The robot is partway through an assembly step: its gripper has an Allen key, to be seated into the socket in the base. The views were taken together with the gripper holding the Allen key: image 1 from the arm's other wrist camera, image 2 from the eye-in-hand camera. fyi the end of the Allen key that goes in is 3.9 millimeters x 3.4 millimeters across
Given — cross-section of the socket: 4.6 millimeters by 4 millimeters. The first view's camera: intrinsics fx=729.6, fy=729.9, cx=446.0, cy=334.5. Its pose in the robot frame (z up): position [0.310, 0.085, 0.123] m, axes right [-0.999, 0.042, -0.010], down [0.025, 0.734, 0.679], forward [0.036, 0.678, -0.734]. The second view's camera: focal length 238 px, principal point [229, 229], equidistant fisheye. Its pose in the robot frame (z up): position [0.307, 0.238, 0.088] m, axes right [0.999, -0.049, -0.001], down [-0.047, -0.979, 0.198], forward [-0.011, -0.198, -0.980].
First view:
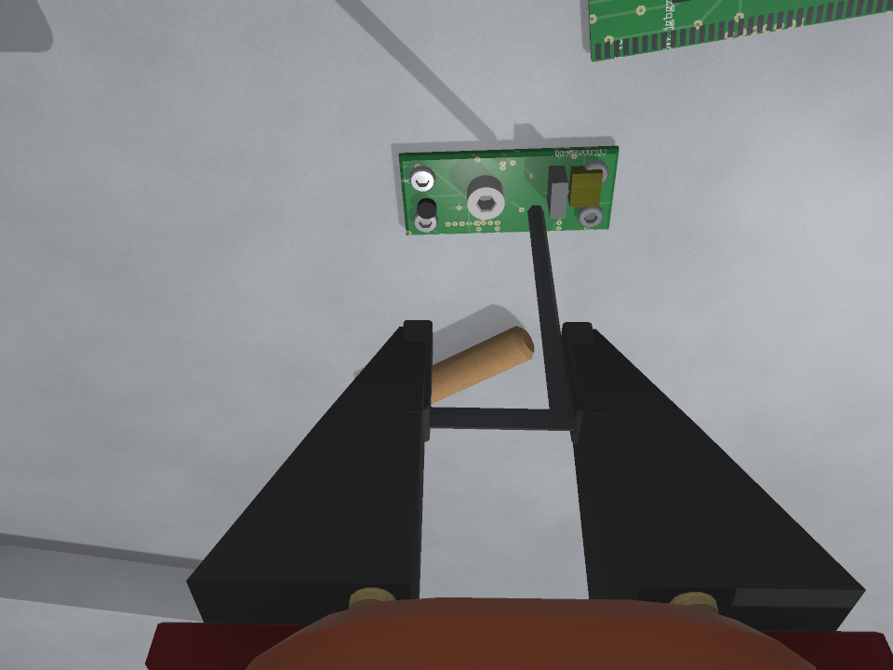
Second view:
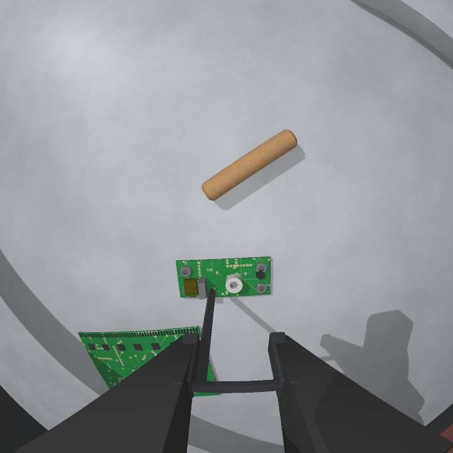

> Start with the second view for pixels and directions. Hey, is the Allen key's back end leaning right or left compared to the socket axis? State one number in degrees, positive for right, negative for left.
1
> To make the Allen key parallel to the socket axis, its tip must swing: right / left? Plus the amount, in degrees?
right, 1°
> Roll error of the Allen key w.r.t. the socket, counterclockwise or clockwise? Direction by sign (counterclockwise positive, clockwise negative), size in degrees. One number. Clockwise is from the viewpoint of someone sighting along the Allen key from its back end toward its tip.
-3
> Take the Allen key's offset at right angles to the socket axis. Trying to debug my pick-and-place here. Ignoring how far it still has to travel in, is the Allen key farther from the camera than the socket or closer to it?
Farther
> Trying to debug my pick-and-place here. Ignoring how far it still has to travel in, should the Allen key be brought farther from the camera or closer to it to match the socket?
Closer
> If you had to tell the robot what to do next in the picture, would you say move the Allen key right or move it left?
I'd say move it right.
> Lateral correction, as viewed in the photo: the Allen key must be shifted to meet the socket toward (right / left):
Right
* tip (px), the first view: [535, 210]
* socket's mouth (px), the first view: [486, 203]
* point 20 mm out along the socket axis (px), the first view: [488, 252]
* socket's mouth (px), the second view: [234, 285]
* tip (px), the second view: [212, 291]
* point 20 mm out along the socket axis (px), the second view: [234, 303]
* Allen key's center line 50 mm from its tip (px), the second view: [203, 354]
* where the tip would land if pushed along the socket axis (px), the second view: [212, 287]
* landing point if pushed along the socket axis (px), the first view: [534, 199]
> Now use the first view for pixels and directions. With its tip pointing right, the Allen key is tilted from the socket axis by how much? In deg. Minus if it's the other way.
1
